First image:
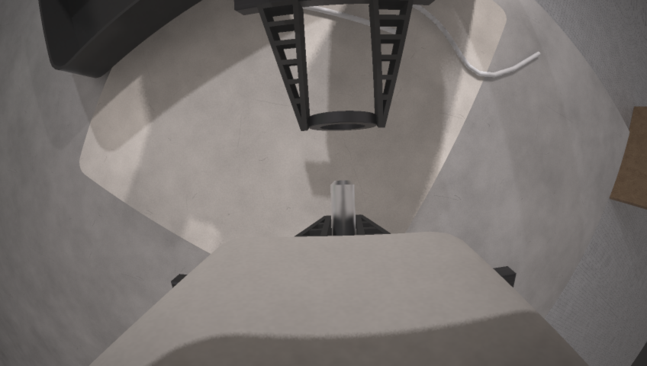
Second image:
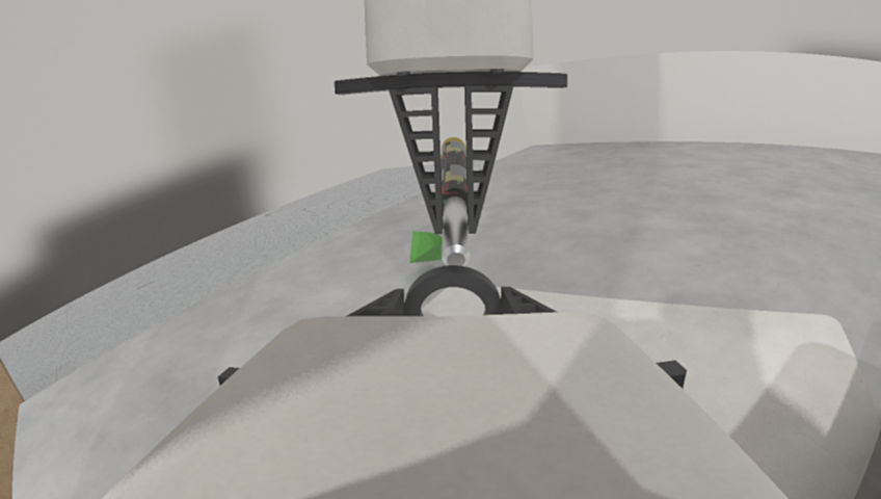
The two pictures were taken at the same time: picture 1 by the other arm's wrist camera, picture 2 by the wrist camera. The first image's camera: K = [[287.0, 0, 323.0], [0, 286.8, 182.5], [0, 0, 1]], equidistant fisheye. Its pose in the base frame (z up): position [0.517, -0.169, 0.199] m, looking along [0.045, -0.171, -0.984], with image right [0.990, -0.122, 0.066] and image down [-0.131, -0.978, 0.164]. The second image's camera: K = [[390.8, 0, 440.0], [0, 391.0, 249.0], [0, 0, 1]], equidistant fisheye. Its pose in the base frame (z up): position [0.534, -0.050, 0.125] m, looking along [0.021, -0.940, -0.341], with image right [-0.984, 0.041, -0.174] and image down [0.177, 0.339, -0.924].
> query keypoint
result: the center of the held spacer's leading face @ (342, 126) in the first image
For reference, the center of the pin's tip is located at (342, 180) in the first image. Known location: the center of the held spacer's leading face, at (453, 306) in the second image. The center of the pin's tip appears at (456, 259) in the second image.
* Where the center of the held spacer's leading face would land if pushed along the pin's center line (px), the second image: (452, 265)
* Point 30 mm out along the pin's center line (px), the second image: (456, 309)
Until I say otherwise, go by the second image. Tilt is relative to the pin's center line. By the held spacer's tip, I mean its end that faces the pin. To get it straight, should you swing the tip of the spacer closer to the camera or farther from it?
closer
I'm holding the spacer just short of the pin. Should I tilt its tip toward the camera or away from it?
Toward the camera.
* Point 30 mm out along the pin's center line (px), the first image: (339, 117)
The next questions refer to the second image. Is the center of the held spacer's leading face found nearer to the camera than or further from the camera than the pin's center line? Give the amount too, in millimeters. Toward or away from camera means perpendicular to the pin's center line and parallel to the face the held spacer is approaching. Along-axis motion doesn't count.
Further, 2.4 mm
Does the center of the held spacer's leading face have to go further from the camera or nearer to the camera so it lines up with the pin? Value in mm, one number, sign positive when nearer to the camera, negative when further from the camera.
2.4
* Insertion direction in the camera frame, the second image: [0.02, -0.52, 0.86]
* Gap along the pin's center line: 25.7 mm
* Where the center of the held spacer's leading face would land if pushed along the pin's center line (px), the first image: (345, 180)
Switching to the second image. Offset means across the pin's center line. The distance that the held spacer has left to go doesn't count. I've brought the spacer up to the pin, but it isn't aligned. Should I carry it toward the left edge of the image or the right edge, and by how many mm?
The right edge, 1.3 mm
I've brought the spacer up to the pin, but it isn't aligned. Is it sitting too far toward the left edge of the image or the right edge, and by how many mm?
The left edge, 1.3 mm
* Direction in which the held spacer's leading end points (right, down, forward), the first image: [0.04, 1.00, 0.07]
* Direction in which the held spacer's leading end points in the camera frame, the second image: [0.03, -0.44, 0.90]
